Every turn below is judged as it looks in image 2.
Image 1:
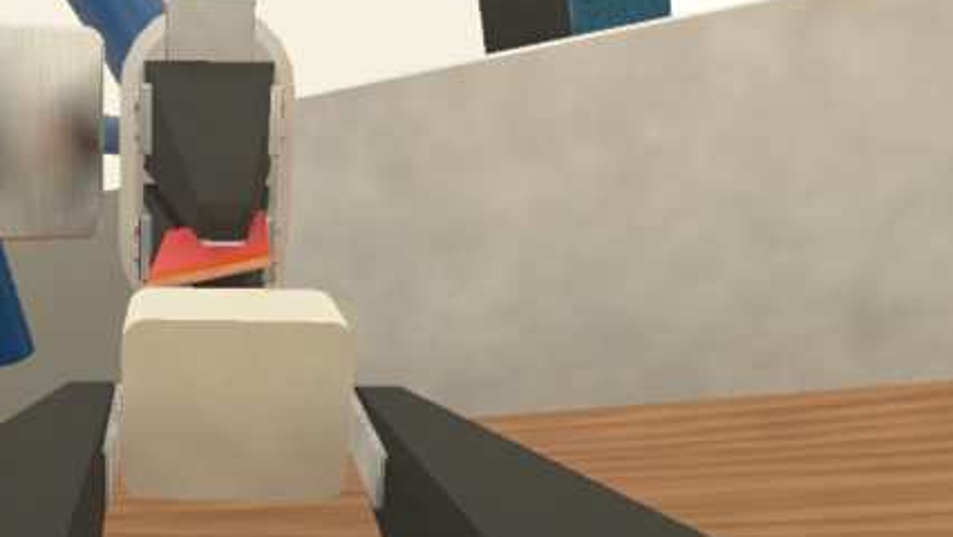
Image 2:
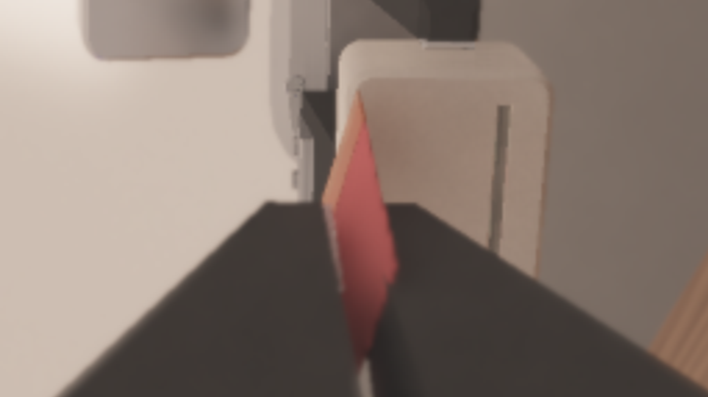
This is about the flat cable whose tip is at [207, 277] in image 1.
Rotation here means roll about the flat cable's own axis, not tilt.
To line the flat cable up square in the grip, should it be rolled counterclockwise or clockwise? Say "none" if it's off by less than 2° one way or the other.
Counterclockwise
